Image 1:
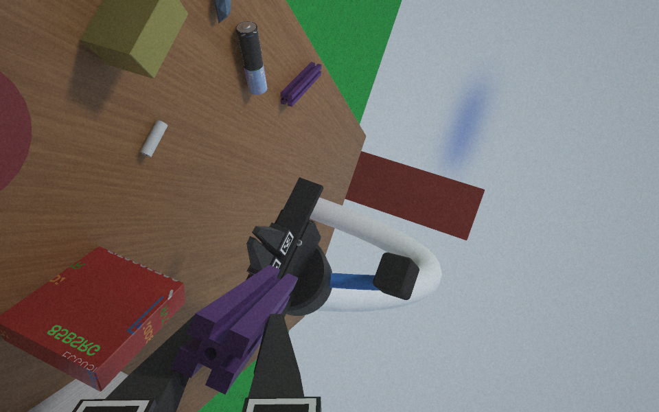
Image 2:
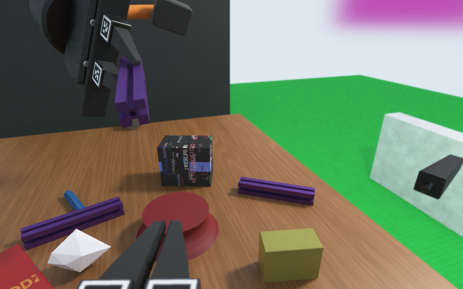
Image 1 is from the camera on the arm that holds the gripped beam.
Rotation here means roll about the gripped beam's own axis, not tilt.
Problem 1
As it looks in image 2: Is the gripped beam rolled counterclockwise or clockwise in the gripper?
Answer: Counterclockwise
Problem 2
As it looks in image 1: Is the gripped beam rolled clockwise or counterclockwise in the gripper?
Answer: Clockwise
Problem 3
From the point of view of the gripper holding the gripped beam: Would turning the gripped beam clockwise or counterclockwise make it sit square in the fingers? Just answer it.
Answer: Counterclockwise
